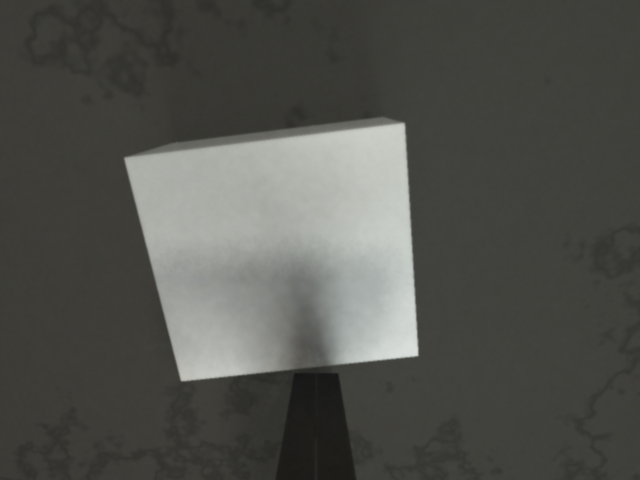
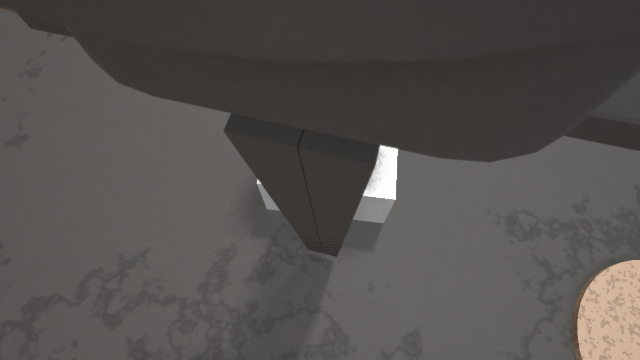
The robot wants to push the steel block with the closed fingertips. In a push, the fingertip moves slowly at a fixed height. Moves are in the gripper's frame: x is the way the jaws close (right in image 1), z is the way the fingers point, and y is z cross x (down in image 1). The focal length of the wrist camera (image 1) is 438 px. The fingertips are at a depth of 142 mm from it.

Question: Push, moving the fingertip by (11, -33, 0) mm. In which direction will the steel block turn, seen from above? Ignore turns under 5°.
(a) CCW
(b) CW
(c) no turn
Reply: a
